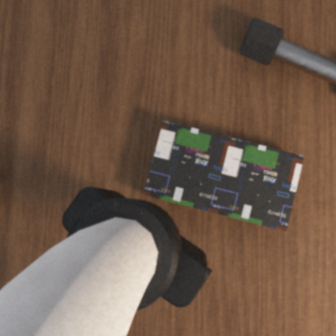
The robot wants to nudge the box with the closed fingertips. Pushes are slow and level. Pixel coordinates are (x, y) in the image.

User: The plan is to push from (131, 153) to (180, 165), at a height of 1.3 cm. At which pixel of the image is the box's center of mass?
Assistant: (223, 176)

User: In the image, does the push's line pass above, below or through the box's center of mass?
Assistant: Through it

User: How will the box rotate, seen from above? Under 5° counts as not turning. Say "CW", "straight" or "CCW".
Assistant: straight
